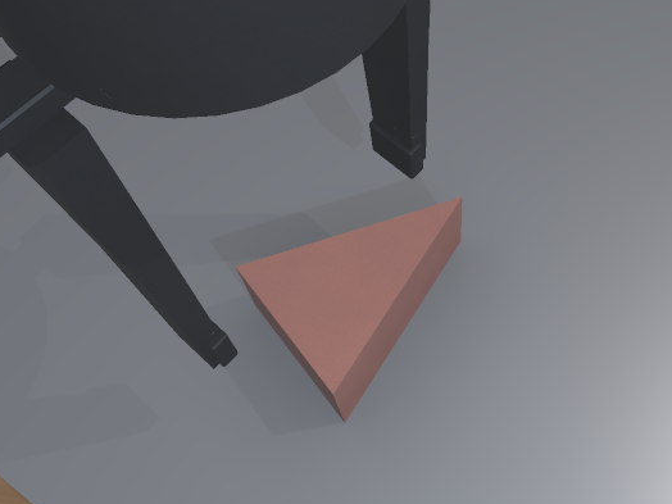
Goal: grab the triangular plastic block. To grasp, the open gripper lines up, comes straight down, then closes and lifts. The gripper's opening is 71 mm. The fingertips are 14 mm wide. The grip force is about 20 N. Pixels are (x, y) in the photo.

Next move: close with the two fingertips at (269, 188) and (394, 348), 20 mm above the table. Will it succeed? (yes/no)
yes
